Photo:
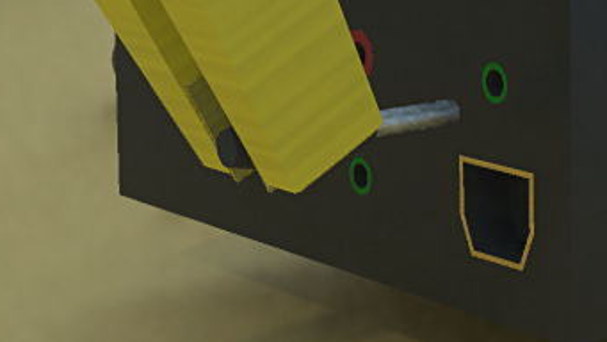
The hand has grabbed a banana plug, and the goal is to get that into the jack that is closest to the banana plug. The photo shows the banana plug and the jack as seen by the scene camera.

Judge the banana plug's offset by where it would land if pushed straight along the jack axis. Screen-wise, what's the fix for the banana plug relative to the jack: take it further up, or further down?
Take it further up on the screen.
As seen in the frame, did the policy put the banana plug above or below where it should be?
Below
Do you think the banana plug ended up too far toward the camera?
No
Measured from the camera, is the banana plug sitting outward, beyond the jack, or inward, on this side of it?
Outward
